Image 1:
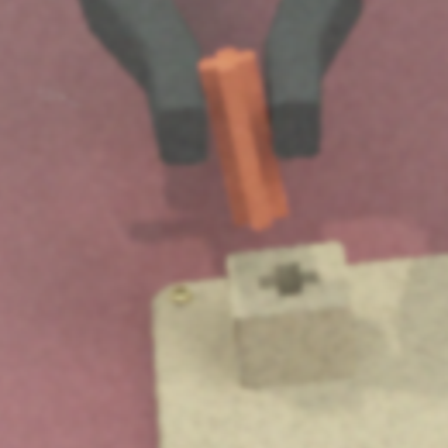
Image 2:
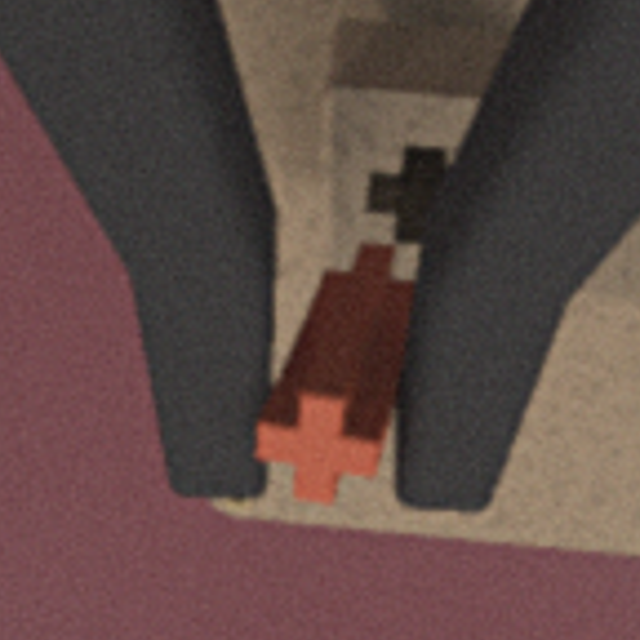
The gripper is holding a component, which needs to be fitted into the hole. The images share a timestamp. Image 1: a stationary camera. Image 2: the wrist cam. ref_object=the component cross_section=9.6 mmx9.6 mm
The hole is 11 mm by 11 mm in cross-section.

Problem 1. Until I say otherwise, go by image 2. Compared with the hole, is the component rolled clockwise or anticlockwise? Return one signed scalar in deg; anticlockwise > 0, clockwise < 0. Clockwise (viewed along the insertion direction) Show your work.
Across its tip, its midline runs from x=324, y=283 to x=423, y=298
Matched to the hole, that would run from x=324, y=283 to x=423, y=298
So it's rolled about 0°
=> 0
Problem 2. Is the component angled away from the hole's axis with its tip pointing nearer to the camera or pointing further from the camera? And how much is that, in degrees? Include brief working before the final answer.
If it were straight, the component would be seen about 34° from end-on
It's seen about 25° from end-on
Its tail end leans 34 - 25 = 9° nearer to the camera, so its tip points further from the camera
=> 9 deg further
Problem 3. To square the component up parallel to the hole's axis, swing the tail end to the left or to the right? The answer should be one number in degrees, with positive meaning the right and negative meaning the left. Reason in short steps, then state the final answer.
Tip at x=373, y=290
30 mm back along its center line: x=317, y=448
If it were straight, that would be at x=356, y=503
The difference has a component of 40.2 px to the left
At about 12.55 px/mm, that's 40.2 / 12.55 = 3.2 mm
Its tail end leans asin(3.2 / 30) = 6° that way, so its tip points to the right
=> 6
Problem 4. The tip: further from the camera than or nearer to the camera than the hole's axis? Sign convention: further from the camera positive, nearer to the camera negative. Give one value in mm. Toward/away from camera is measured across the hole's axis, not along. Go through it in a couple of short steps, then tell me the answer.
Image 2: tip at x=373, y=290, hole at x=420, y=197
Image 1: tip at x=261, y=218, hole at x=288, y=279
Let g be the gap along the axis, d the offset away from image 2's camera, and s the offset to the right in image 2
s ≈ -4.0 mm
In image 2 it looks 8.5 mm out along the axis: 0.49 g + 0.87 d + 0.03 s = 8.5
In image 1 it looks 11.1 mm out along the axis: 0.84 g - 0.54 d + 0.04 s = 11.1
Solving: g = 14.5 mm, d = 1.7 mm
=> 1.7
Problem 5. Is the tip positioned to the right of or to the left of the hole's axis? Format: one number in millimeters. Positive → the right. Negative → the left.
-4.0
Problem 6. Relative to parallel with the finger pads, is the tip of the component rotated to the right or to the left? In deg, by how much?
10 deg right
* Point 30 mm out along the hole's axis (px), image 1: x=276, y=134
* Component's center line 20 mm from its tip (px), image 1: x=238, y=114
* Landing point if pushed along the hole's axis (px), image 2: x=380, y=210
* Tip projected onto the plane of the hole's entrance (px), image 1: x=267, y=287
